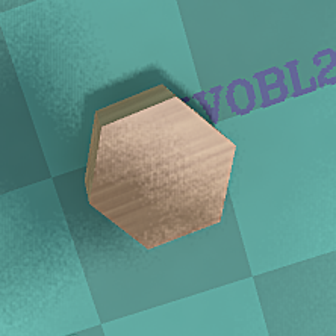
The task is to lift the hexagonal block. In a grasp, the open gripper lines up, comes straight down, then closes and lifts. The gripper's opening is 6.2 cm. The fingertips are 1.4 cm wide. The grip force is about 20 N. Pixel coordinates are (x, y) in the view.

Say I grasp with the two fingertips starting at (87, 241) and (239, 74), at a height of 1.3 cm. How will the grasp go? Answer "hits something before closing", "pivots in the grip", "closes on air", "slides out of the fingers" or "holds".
holds
